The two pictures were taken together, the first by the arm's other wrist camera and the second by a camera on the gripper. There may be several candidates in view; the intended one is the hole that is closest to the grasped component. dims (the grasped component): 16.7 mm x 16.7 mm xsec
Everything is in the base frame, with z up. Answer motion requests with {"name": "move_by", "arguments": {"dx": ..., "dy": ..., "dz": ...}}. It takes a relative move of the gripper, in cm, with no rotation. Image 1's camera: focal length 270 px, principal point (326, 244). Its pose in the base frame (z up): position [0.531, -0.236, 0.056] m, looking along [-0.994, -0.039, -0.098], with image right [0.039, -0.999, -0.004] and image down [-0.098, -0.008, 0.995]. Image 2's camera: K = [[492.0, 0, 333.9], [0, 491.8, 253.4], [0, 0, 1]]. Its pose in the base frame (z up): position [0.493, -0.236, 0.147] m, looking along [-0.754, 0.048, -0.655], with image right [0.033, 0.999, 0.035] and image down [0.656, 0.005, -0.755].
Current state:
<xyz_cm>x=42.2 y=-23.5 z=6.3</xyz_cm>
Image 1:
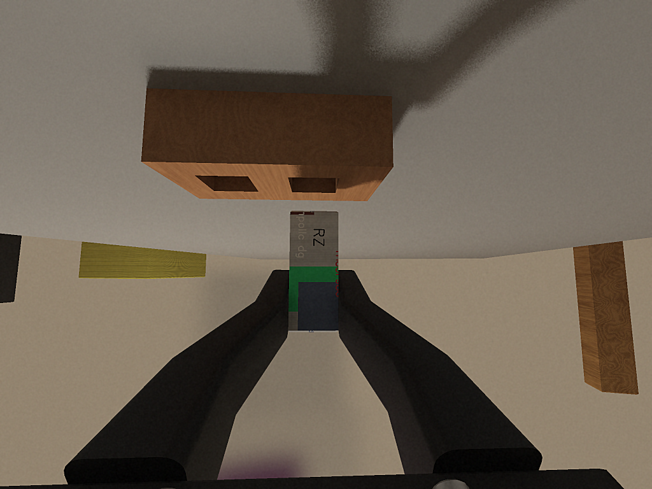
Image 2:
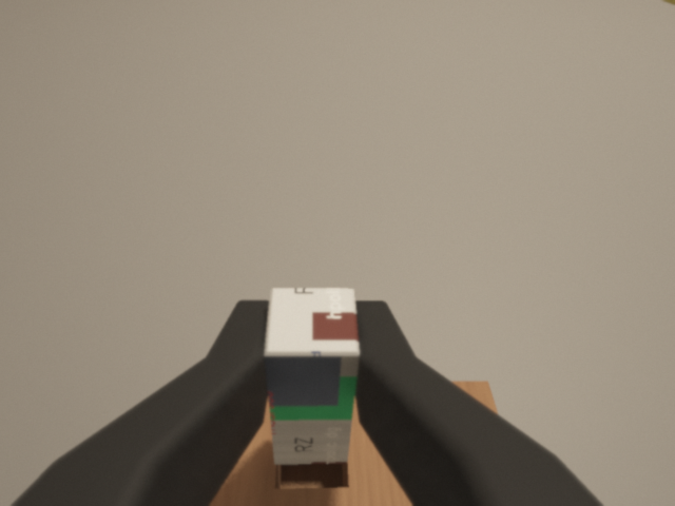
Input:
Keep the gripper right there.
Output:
{"name": "move_by", "arguments": {"dx": 0.0, "dy": 0.0, "dz": 0.0}}
